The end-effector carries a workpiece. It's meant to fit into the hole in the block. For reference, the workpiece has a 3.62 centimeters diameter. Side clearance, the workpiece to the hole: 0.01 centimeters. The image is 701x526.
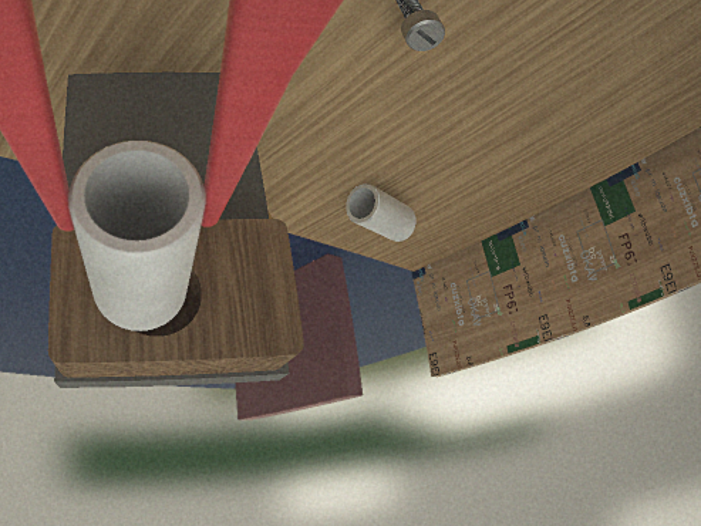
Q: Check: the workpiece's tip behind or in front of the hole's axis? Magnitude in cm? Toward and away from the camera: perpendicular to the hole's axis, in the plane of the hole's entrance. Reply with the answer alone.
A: 0.16 cm in front
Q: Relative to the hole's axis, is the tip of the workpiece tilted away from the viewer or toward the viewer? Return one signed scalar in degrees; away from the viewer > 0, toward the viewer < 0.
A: 0
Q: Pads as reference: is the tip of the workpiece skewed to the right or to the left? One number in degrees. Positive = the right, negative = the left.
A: 0
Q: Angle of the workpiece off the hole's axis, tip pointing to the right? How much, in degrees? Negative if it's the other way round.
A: 1
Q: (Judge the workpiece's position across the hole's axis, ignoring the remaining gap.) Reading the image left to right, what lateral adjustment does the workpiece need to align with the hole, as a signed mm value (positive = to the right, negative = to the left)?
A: +6.9 mm
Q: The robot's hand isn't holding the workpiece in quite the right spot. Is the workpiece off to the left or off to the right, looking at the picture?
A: It's off to the left.
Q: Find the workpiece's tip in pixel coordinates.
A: (139, 285)
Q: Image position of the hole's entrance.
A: (156, 292)
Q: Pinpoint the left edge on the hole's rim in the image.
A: (111, 289)
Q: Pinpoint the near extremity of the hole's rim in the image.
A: (153, 336)
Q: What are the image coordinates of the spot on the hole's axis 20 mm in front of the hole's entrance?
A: (158, 274)
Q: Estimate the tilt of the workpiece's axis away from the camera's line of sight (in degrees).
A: 21
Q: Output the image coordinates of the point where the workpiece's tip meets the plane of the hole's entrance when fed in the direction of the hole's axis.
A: (139, 295)
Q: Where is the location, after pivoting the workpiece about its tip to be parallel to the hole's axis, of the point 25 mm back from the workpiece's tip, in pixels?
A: (140, 258)
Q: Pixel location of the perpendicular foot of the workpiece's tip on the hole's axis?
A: (157, 282)
